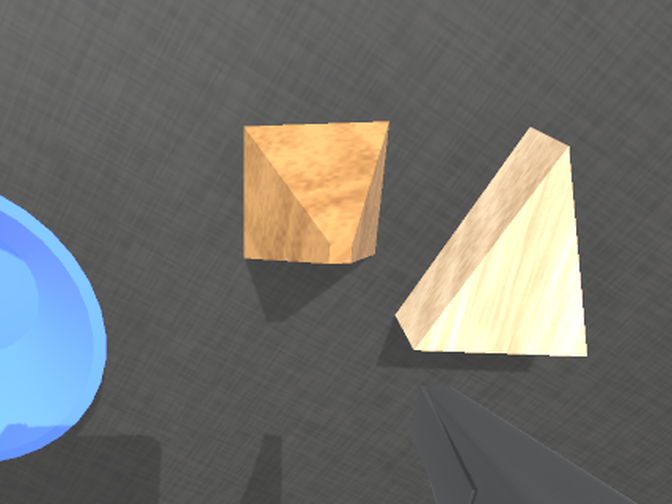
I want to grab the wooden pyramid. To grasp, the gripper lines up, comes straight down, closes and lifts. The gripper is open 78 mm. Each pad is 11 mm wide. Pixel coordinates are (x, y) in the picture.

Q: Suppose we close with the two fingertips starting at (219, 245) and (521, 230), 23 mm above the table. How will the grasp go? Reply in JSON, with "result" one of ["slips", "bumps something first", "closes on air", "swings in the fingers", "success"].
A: {"result": "success"}
